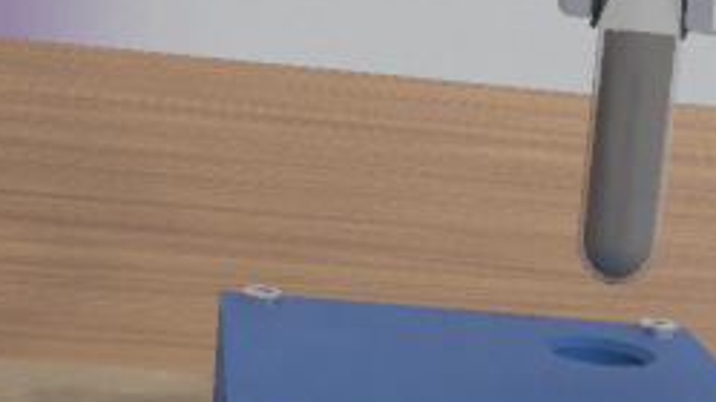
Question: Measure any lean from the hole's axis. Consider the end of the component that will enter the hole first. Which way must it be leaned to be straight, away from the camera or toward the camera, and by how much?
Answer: Away from the camera, 5°

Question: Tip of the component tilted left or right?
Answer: Right

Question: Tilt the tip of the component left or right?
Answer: Left

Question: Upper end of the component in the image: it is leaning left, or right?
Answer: left
